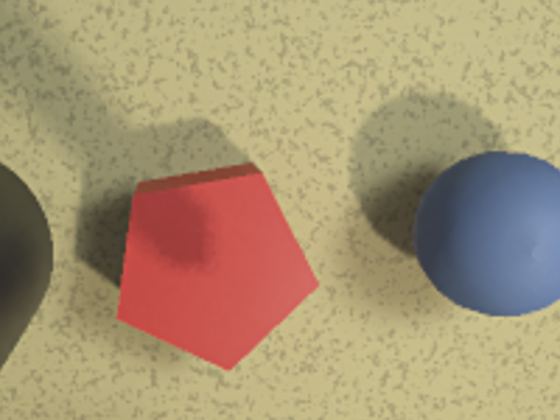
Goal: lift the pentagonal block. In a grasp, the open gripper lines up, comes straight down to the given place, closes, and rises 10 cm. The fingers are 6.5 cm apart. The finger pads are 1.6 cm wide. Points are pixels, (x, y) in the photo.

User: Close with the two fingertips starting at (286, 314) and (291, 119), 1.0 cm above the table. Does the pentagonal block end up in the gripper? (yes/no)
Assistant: no
